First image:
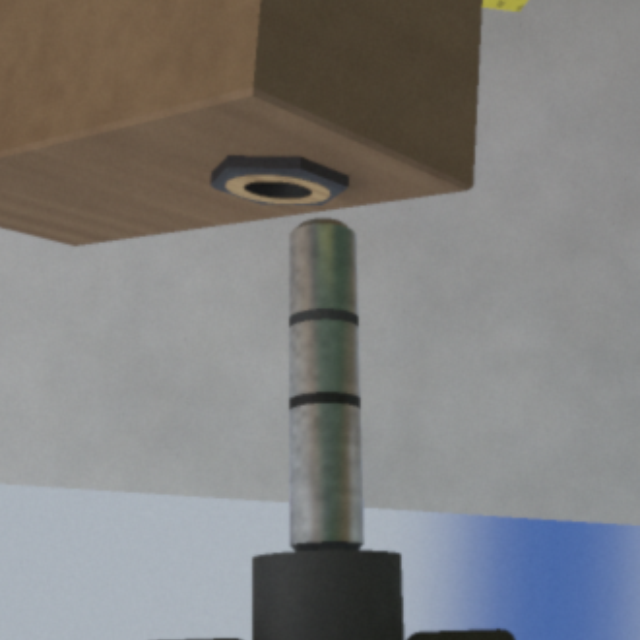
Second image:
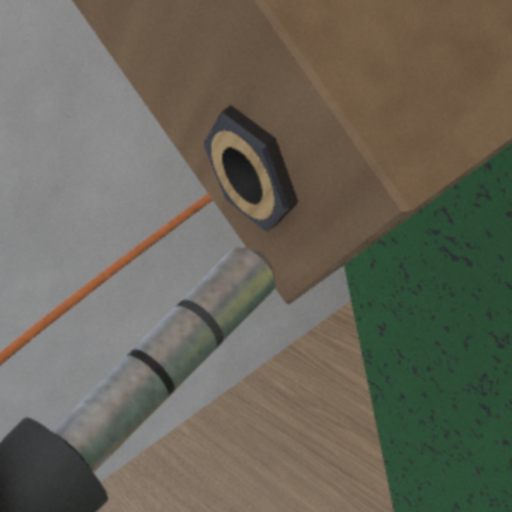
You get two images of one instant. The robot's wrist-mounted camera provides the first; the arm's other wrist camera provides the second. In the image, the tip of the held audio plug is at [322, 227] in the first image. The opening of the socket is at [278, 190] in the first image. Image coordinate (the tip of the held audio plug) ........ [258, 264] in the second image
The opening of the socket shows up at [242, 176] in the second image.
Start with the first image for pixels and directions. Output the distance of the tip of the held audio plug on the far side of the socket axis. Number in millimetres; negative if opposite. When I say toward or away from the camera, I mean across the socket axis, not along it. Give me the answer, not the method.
-8.5

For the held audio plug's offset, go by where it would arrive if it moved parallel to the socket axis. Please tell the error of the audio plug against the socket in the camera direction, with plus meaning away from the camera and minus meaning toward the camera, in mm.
-8.5 mm

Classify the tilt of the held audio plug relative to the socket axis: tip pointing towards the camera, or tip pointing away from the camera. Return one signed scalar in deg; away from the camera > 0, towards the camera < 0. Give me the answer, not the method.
+9

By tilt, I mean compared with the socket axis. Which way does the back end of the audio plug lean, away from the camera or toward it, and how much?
Toward the camera, 9 degrees.

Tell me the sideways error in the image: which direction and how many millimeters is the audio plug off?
Right, 4.6 mm

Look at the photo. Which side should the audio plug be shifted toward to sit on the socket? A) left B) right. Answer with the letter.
A
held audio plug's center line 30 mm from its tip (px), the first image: [327, 556]
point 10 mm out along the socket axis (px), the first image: [270, 286]
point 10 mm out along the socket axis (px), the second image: [169, 229]
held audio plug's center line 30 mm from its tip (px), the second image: [65, 460]
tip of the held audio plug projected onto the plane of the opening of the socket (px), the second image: [299, 234]
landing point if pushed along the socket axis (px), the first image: [326, 170]

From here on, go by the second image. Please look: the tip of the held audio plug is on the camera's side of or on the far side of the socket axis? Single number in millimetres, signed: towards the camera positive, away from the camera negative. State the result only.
+4.0

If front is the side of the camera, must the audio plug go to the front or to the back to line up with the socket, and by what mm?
To the back, 4.0 mm.
